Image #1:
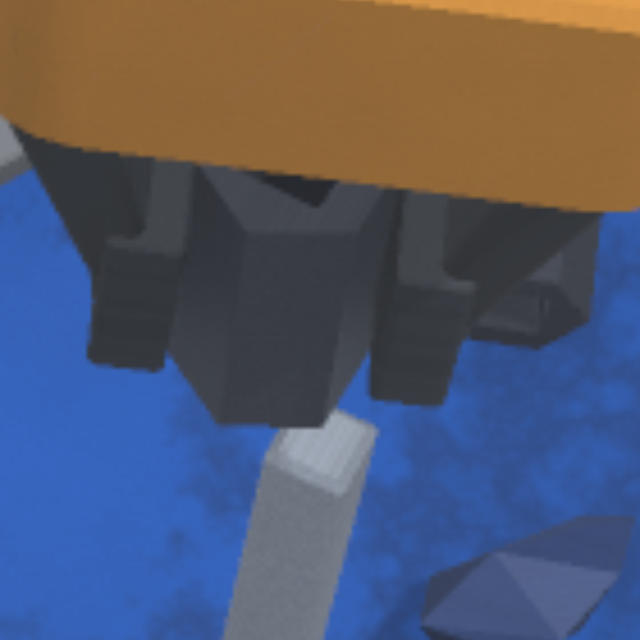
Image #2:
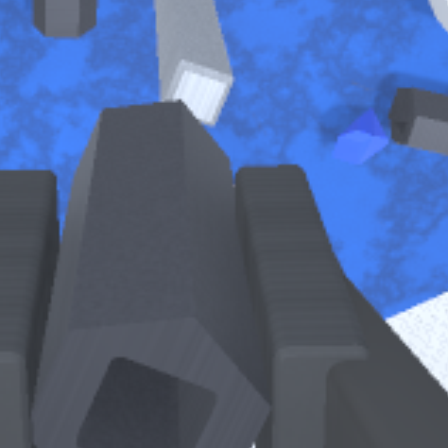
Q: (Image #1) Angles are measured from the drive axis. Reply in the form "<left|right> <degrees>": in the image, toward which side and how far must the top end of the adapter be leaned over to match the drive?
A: right 2
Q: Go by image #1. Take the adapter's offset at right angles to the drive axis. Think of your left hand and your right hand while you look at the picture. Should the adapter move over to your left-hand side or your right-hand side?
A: It should move over to the right-hand side.
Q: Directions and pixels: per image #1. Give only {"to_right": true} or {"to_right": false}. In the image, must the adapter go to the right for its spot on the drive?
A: {"to_right": true}
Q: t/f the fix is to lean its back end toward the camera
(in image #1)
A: true
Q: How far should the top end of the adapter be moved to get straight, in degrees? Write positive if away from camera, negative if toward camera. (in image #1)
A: -2°
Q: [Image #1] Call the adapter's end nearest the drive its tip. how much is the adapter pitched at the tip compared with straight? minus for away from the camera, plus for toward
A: +2°
